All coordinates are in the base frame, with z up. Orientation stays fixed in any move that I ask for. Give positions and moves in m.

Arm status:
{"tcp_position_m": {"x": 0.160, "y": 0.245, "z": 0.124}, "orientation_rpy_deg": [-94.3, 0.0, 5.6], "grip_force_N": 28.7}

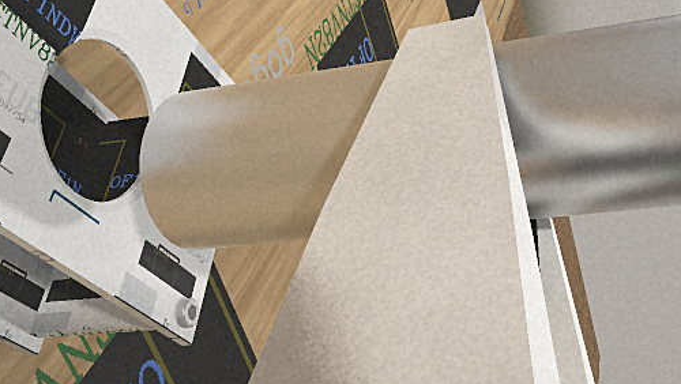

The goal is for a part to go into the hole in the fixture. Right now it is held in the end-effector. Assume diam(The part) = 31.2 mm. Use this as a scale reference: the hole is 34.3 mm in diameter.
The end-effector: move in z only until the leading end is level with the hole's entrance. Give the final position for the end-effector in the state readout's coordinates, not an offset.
{"x": 0.160, "y": 0.245, "z": 0.103}
